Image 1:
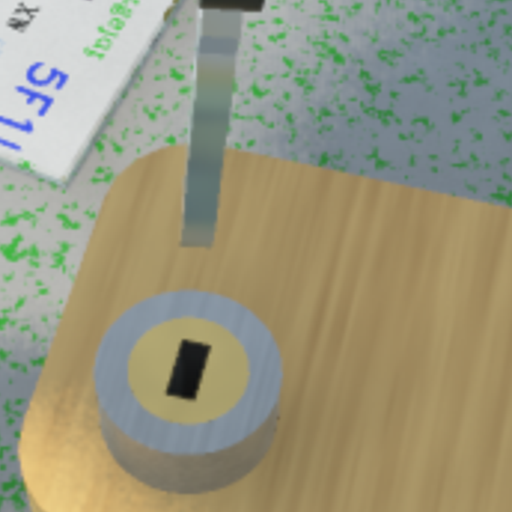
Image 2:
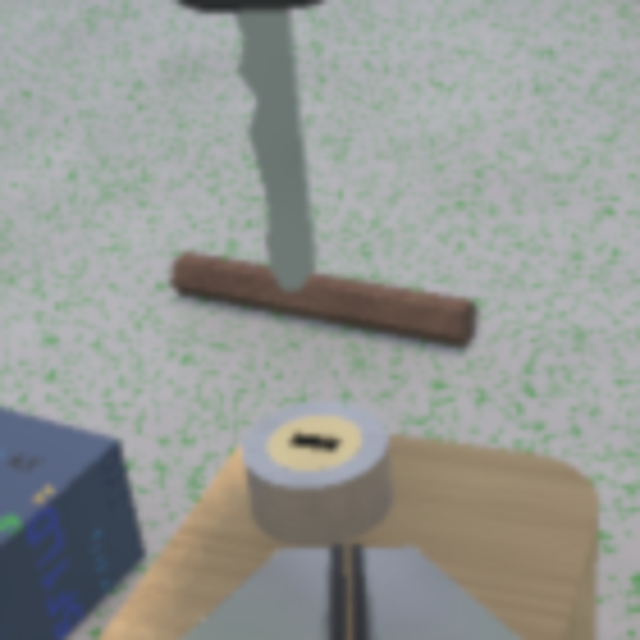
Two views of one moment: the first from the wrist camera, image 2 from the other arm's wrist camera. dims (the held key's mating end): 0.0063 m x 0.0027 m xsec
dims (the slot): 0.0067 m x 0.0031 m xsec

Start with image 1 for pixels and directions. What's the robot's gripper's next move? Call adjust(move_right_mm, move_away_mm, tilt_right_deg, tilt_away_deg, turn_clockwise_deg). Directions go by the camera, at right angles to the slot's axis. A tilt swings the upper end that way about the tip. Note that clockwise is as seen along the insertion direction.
adjust(-0.7, 0.2, -3, -1, 14)
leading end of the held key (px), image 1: (196, 238)
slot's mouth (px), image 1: (188, 369)
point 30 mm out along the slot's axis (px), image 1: (187, 190)
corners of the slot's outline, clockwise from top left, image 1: (181, 338), (211, 345), (195, 401), (164, 394)
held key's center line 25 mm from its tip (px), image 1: (218, 29)
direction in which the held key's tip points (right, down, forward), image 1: [-0.10, 0.49, 0.87]
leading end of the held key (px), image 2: (292, 284)
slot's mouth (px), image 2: (314, 442)
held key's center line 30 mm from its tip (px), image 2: (262, 40)
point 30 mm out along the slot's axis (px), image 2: (289, 231)
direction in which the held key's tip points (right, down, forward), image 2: [0.08, 0.82, 0.56]
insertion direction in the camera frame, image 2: [0.09, 0.85, 0.51]
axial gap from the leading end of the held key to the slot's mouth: 23 mm
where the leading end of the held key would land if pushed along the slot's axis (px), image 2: (312, 445)
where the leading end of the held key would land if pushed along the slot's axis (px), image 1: (195, 371)
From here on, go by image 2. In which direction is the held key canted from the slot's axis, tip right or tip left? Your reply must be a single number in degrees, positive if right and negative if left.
0
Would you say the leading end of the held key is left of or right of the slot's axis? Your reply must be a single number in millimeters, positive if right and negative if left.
0
